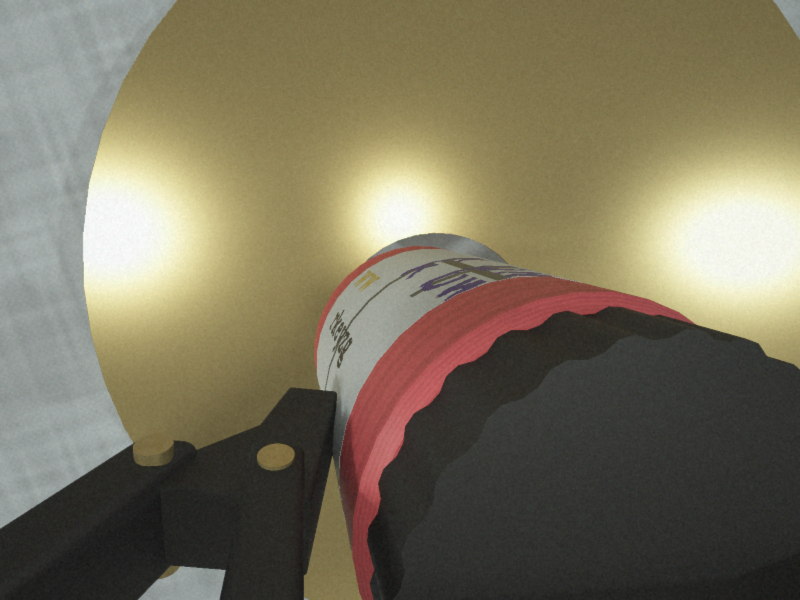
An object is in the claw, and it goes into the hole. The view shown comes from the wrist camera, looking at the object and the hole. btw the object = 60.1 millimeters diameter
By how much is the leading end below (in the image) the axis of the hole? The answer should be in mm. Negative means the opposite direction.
+2
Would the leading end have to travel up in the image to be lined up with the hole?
yes
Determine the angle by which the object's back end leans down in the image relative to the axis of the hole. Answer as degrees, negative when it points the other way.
+1
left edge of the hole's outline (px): (335,333)
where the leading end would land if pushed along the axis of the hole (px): (414,340)
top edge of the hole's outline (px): (436,232)
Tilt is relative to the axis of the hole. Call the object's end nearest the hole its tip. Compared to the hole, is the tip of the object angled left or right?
Left.
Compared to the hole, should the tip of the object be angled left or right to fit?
Right.
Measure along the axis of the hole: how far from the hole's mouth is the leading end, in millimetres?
Unclear when looking along the axis: about 3 to 19 mm. A look from the side would settle it.
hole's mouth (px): (435,332)
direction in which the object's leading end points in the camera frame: [-0.22, -0.18, 0.96]
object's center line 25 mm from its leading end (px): (441,373)
